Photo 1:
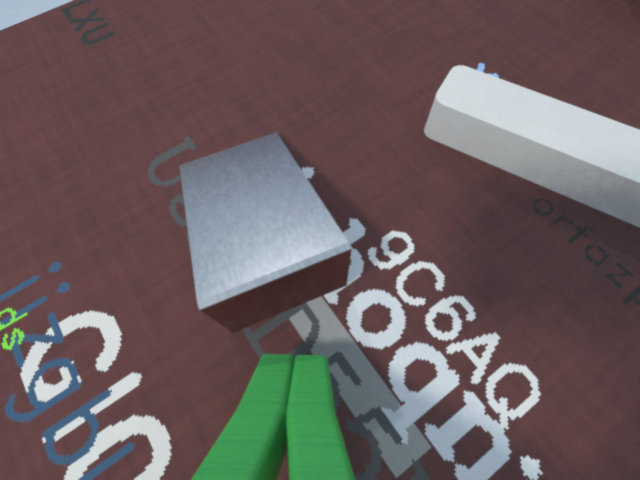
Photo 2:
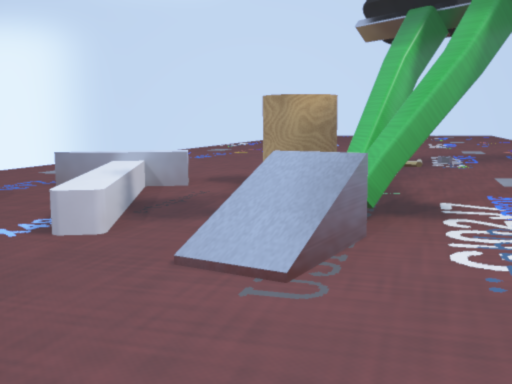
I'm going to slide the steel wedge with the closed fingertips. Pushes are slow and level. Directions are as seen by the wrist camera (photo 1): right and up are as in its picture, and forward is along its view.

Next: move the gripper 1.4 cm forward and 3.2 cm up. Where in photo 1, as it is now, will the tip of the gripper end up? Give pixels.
(296, 256)

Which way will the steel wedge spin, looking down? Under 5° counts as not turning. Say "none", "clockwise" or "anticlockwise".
anticlockwise
